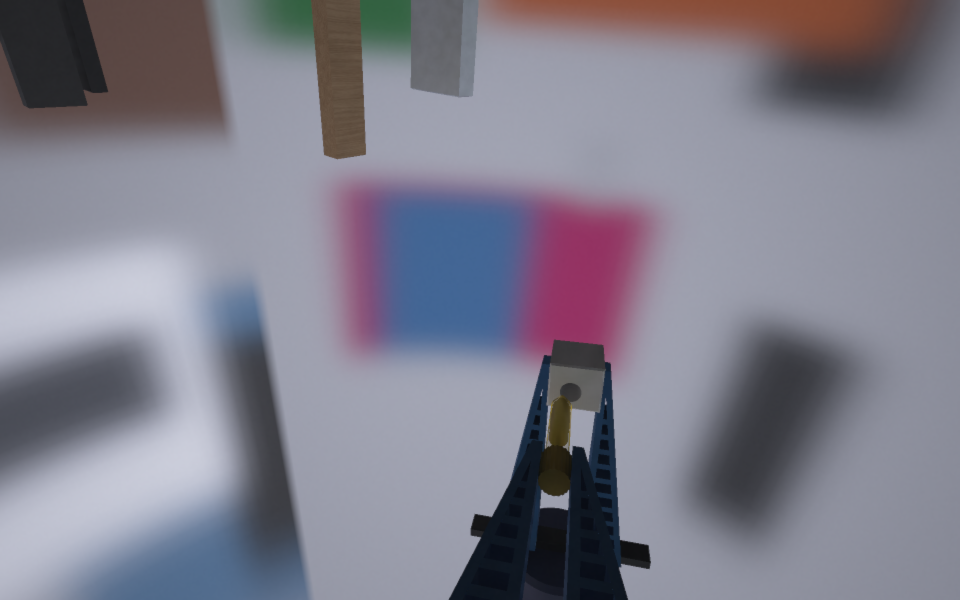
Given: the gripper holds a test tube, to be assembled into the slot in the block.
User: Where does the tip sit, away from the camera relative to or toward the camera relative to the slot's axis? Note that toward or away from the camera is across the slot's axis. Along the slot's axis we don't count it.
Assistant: Away
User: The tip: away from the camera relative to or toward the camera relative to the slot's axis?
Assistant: Away
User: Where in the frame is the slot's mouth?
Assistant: [570, 392]
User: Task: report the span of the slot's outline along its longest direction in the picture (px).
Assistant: 22 px
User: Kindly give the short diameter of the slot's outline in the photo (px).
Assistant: 19 px
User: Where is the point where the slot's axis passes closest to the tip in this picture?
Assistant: [570, 394]
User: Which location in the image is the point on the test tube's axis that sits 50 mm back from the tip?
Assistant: [555, 471]
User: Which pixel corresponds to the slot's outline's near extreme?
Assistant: [571, 383]
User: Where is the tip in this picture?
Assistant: [562, 397]
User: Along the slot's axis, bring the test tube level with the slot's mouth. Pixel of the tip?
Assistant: [562, 395]
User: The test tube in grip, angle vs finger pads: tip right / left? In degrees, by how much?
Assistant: 0°
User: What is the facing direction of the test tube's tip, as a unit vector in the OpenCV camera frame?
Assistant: [0.21, -0.32, 0.93]
